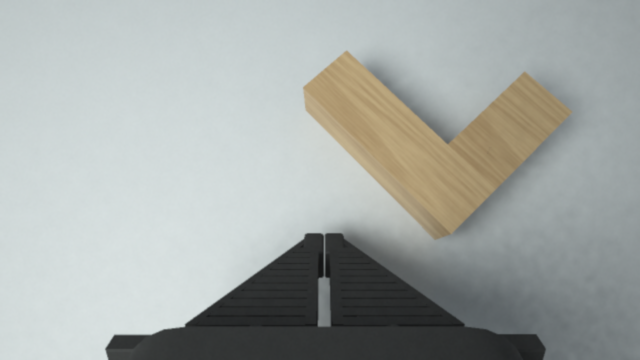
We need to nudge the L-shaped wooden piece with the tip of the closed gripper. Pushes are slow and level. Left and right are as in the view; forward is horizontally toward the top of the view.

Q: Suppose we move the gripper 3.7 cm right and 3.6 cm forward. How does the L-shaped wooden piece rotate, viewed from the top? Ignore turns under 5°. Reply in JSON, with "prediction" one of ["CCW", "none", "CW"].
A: {"prediction": "none"}

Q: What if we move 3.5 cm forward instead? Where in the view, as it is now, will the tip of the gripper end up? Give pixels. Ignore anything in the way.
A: [323, 162]
